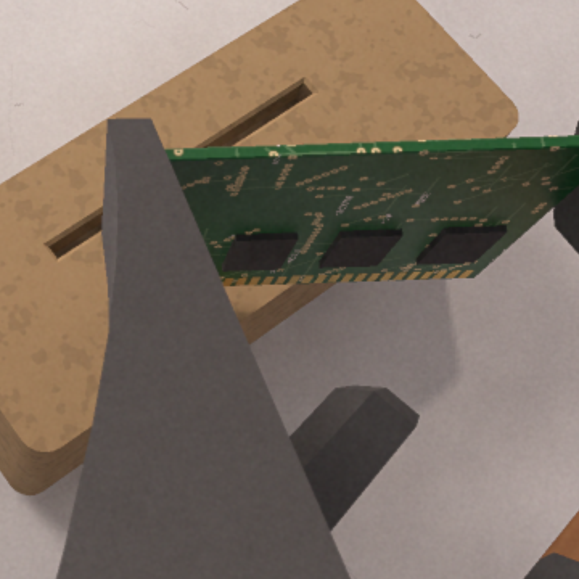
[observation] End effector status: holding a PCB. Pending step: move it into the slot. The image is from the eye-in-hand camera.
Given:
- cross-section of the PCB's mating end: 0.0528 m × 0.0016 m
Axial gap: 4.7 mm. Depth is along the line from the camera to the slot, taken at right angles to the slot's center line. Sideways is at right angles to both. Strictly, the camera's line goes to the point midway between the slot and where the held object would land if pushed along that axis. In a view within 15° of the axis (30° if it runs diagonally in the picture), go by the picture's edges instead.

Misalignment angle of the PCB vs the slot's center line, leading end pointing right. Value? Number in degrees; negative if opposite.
2
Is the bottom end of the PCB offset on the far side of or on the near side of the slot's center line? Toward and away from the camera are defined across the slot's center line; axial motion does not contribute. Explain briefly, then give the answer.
Leading end at (300,279), slot at (186,165)
Gap along the axis ≈ 4.7 mm
Pushed straight in, it lands at (292,289)
Its miss has a component of 55.9 px to the near side
Scale that way ≈ 5.6 px/mm
Offset = 55.9 / 5.6 = 10.0 mm
Answer: near side
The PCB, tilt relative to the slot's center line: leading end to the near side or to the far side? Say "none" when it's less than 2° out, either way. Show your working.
If it were straight, the PCB would be seen about 27° from end-on
It's seen about 23° from end-on
Its tail end leans 27 - 23 = 4° to the near side, so its leading end points to the far side
Answer: far side
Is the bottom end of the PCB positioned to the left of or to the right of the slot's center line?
right
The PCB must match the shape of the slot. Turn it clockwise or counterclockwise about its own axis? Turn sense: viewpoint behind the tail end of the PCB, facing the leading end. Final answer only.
counterclockwise
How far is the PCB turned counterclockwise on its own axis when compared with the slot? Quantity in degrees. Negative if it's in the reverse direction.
-34
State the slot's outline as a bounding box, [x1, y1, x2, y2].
[48, 80, 314, 257]
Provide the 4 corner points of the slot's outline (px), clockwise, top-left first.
(48,245), (304,80), (314,91), (58,257)
